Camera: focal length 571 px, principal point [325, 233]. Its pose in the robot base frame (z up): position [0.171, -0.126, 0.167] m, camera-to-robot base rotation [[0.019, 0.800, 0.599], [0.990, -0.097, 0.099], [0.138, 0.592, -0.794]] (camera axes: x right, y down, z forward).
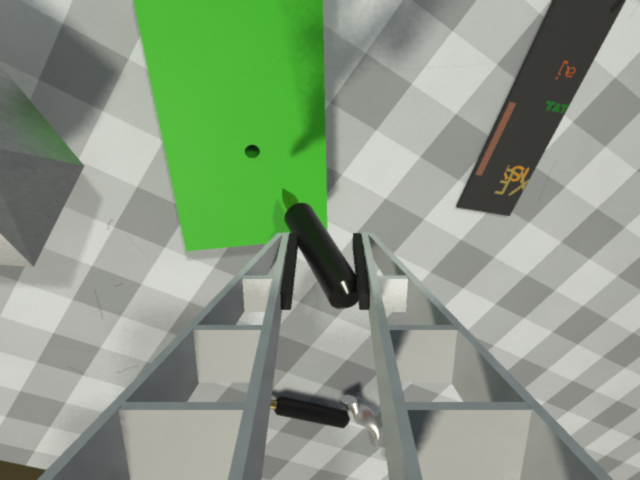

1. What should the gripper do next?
Tilt the held probe's tail end 12° to the left, pivoting on its leading end. Move the held probe 7.7 mm to the left and 7.9 mm toward the viewer. Then push it straight in.

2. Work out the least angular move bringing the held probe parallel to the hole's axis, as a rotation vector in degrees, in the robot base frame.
[12, 1, 0]

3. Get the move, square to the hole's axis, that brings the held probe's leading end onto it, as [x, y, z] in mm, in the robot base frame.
[-7.7, -7.8, 0.0]

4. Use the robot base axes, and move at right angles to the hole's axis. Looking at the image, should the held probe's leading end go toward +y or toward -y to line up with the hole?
-y
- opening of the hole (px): [252, 151]
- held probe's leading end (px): [283, 189]
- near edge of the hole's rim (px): [251, 144]
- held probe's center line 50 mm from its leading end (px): [347, 296]
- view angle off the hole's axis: 28°
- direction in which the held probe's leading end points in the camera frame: [-0.34, -0.54, 0.77]
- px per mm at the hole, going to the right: 3.4
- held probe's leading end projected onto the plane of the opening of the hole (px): [280, 171]
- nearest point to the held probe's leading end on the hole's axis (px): [253, 168]
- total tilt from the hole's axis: 12°
